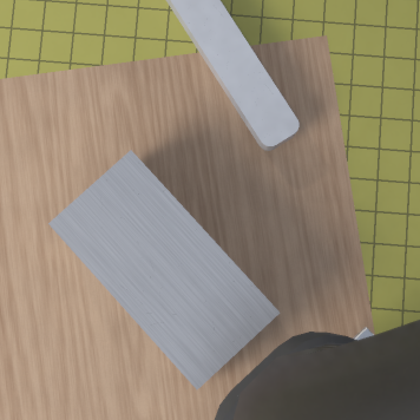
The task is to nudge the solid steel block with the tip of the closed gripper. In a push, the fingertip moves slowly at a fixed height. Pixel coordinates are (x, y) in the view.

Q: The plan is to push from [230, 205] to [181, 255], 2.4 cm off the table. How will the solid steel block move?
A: It slides along with almost no turn.
